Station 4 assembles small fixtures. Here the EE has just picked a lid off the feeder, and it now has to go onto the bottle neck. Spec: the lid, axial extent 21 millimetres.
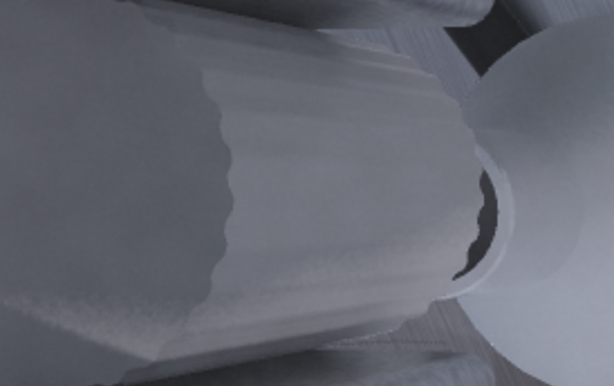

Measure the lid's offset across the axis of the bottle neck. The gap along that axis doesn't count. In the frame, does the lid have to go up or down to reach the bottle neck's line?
It has to go down in the frame.
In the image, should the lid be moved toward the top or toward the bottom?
Bottom
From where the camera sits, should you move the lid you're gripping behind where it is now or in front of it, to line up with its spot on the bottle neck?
Behind
